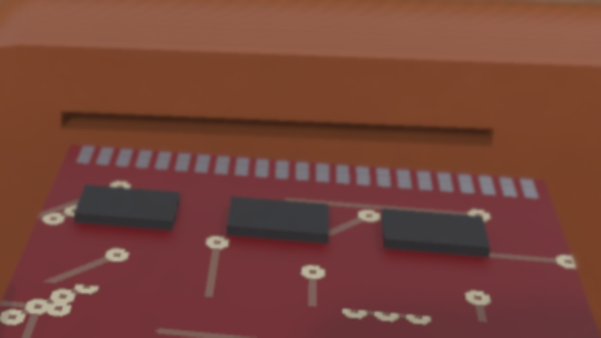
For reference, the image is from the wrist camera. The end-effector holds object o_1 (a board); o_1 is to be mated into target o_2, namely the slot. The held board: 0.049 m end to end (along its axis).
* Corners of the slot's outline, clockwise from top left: [60, 111], [493, 128], [491, 146], [61, 128]
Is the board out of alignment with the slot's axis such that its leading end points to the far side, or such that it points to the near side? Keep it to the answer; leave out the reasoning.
Far side
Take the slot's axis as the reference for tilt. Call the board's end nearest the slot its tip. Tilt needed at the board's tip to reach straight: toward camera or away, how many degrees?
Toward, 3.6°
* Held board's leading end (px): [301, 167]
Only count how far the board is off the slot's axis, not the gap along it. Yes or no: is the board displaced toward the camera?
Yes
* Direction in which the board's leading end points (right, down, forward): [0.14, -0.28, 0.95]
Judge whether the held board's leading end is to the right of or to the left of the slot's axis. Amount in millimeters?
3 mm right
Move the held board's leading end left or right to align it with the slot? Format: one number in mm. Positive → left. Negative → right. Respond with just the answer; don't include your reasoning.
+3
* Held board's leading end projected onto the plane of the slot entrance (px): [296, 107]
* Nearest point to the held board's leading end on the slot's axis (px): [277, 190]
